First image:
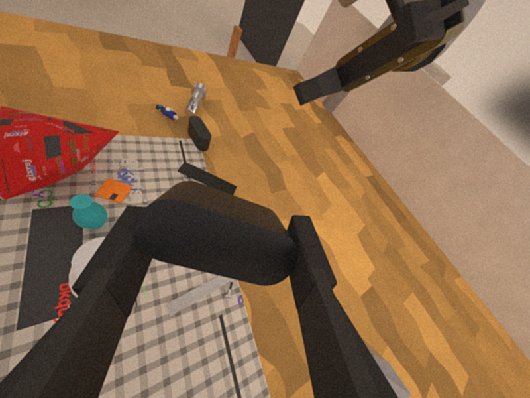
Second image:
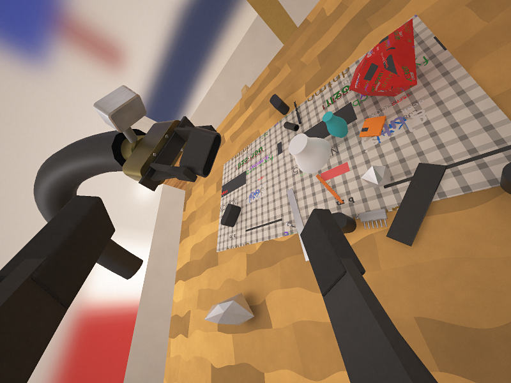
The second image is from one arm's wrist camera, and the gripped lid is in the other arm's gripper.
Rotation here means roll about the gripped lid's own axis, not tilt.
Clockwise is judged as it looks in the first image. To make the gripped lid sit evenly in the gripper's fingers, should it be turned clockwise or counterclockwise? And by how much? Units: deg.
counterclockwise, 17°
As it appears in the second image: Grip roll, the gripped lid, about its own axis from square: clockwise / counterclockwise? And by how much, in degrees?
counterclockwise, 17°
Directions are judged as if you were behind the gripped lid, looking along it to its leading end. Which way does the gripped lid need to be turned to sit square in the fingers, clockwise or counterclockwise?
counterclockwise
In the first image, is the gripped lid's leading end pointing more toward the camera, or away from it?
away
